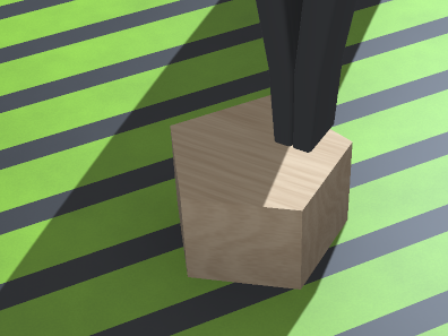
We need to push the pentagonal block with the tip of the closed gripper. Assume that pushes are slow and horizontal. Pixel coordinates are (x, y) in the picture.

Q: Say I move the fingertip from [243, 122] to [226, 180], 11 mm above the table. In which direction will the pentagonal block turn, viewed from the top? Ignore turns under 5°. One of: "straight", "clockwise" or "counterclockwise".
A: counterclockwise

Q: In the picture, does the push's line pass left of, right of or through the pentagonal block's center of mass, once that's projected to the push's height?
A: Left of it

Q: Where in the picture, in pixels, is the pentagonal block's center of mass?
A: [256, 192]
